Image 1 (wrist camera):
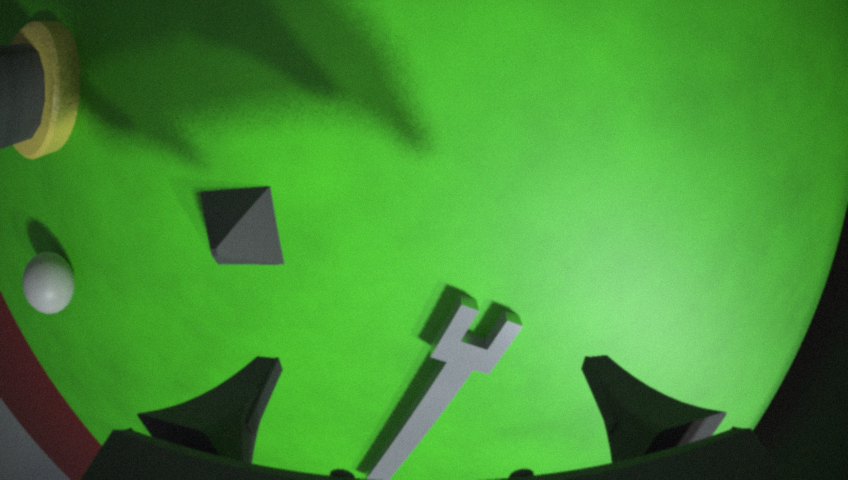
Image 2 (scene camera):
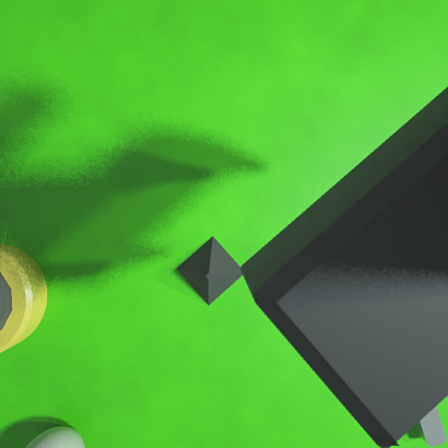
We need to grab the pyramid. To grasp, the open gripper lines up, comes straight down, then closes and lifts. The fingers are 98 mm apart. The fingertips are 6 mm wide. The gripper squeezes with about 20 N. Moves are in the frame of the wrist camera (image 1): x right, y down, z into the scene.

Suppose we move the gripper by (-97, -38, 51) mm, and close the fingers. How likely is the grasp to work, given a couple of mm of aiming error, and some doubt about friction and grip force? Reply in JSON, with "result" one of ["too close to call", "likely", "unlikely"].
{"result": "too close to call"}
